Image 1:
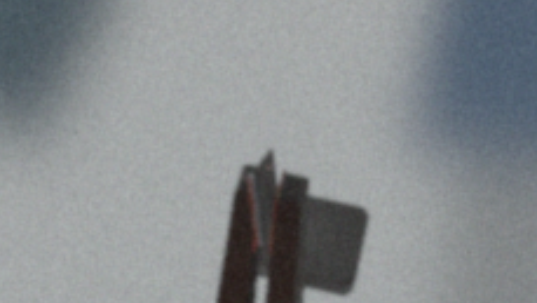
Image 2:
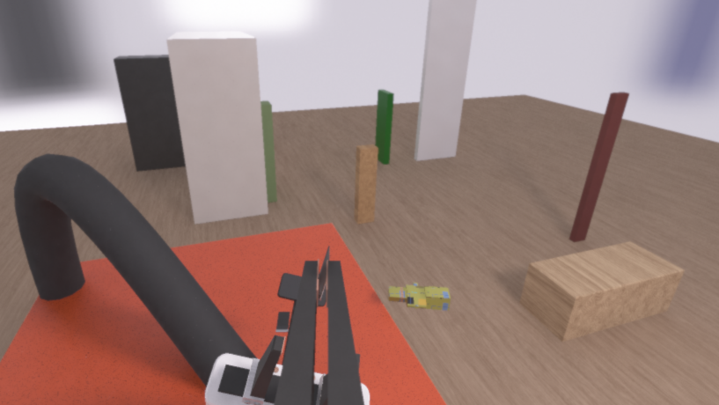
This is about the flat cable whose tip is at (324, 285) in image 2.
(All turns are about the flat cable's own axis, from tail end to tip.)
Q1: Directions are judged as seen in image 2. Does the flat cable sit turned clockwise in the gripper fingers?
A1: yes

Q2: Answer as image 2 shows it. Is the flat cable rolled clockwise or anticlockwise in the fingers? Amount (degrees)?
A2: clockwise, 17.6°

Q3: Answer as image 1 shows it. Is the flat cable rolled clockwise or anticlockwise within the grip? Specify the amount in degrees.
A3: anticlockwise, 17.6°
